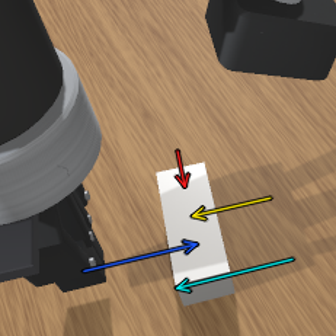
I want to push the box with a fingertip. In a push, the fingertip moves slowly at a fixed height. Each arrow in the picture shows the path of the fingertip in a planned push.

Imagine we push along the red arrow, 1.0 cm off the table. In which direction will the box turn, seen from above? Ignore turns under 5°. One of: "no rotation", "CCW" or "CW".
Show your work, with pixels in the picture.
The push goes from [177, 150] to [184, 186].
In the picture, it goes mostly down.
The center of mass is at [194, 231].
The push's line passes through the center of mass.
Pushing down, through the center of mass, slides it with almost no turn.
Answer: no rotation
